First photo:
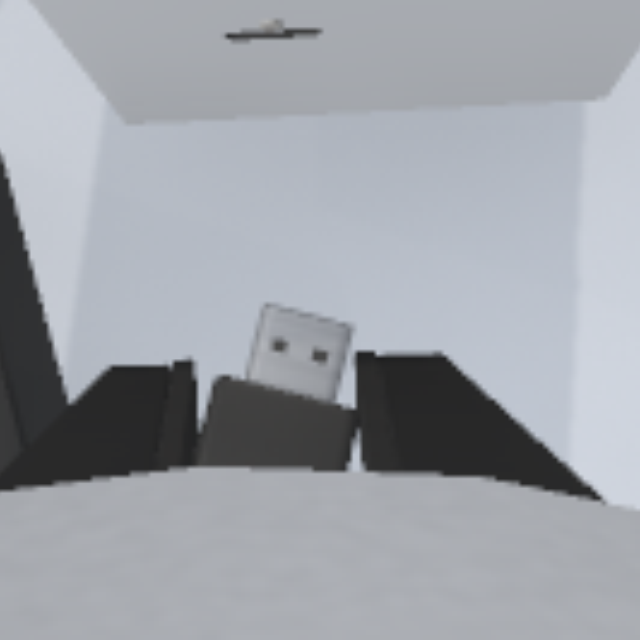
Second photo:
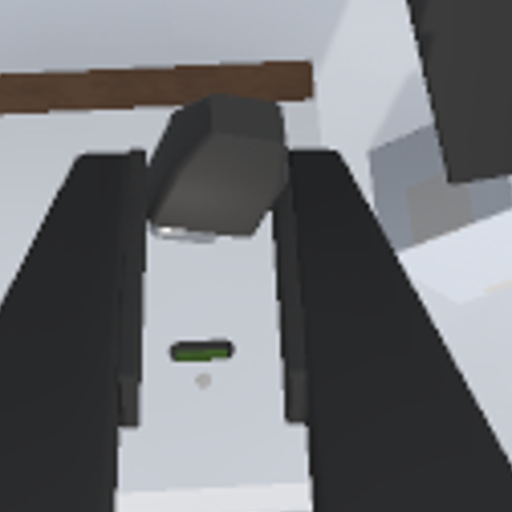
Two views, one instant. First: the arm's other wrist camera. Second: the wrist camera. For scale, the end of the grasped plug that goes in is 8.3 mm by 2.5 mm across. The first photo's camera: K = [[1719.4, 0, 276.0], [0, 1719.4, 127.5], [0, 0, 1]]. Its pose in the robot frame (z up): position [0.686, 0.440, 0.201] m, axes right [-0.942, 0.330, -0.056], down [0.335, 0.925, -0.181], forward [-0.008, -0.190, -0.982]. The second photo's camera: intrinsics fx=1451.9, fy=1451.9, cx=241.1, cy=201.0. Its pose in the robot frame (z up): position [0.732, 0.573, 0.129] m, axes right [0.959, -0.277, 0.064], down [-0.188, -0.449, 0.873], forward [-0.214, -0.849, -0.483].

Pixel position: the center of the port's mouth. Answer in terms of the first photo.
(273, 34)
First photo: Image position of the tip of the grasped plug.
(309, 314)
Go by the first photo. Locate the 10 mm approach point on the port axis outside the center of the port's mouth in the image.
(278, 146)
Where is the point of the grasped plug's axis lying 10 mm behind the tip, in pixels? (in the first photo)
(280, 425)
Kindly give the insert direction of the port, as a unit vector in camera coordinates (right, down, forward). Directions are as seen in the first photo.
[-0.04, -0.98, 0.18]
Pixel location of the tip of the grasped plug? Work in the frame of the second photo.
(182, 233)
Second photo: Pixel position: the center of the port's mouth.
(201, 350)
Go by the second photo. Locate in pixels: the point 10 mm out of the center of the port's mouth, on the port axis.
(200, 319)
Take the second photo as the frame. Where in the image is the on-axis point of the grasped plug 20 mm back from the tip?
(232, 142)
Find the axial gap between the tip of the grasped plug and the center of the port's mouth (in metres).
0.024 m
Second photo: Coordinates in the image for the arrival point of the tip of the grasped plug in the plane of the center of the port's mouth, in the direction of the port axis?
(186, 318)
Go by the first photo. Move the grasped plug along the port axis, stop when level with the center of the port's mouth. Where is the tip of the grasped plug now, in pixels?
(296, 45)
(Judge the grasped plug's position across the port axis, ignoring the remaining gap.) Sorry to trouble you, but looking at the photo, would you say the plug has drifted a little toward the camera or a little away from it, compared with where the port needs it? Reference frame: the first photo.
away
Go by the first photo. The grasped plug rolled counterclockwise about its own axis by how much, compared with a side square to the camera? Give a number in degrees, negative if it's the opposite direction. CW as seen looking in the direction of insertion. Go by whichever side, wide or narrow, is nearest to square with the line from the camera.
1
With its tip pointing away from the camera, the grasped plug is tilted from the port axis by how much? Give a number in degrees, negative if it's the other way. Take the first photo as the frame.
-2
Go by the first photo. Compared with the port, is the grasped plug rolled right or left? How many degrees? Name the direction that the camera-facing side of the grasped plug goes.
Right, 2°
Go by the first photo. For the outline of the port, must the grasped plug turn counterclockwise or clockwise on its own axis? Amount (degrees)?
Counterclockwise, 2°
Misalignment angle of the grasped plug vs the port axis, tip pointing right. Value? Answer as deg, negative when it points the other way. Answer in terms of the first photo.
17
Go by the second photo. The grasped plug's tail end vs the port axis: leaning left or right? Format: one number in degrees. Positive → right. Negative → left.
17
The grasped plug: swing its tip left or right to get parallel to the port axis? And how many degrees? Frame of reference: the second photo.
Right, 17°
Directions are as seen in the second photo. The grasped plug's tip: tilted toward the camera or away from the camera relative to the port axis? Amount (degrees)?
Toward, 2°
